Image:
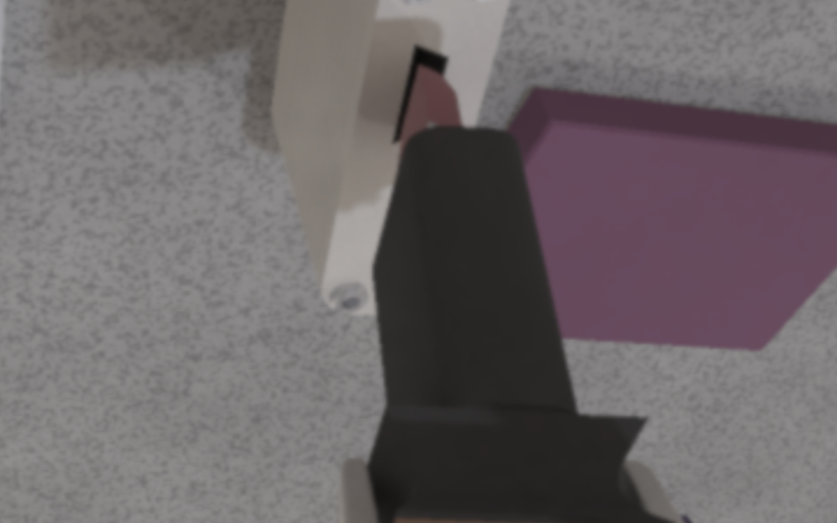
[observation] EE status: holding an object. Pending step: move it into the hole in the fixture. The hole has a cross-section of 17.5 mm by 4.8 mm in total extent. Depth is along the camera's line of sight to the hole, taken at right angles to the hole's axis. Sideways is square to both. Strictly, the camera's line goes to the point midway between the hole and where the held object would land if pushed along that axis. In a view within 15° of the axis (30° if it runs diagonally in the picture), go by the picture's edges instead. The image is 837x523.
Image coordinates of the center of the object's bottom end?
(423, 99)
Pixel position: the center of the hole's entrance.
(421, 94)
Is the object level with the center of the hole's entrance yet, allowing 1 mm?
yes
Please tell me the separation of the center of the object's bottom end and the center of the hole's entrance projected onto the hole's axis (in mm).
0.9
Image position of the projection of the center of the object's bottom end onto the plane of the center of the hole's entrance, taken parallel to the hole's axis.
(421, 94)
